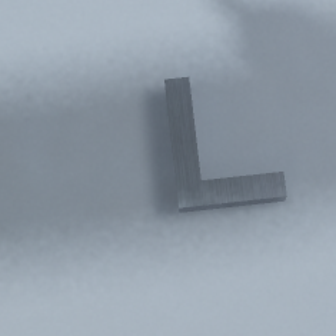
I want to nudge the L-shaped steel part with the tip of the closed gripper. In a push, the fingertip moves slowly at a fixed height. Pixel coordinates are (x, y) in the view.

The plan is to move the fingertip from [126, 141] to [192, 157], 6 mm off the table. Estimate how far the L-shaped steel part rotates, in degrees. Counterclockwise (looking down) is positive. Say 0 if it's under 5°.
0
